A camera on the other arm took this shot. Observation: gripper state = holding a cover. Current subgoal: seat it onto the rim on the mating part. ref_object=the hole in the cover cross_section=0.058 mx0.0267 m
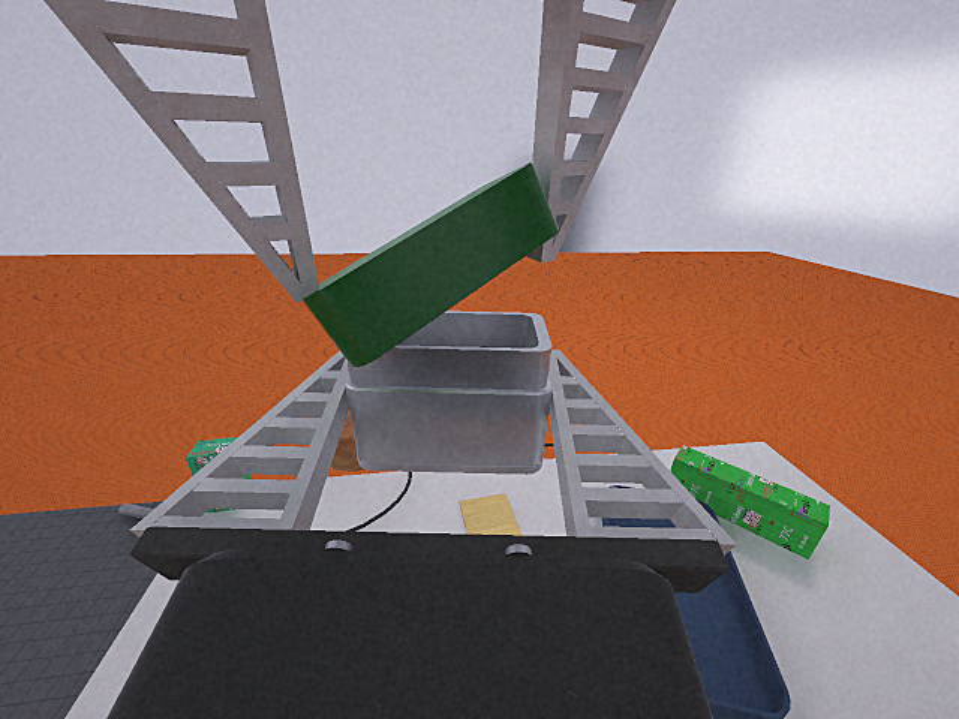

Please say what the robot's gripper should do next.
Swing the cover's tail end 29° to the right and 6° toward the viewer, pivoting on its leading end. Roll it 32° clockwise, as seen from its tail end. Shift the cover 10.3 mm away from the viewer. Then push it straight on.
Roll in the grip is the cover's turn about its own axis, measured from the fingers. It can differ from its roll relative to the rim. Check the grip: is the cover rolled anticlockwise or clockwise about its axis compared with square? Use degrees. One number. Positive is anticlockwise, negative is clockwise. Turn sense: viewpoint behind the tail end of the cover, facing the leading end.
-4
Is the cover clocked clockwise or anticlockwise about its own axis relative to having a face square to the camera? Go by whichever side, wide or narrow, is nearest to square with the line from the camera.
anticlockwise
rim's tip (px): (450, 328)
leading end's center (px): (448, 291)
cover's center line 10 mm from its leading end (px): (428, 256)
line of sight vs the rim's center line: 65°
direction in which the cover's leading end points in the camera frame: [0.46, 0.80, 0.39]
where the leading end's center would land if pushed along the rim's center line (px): (449, 344)
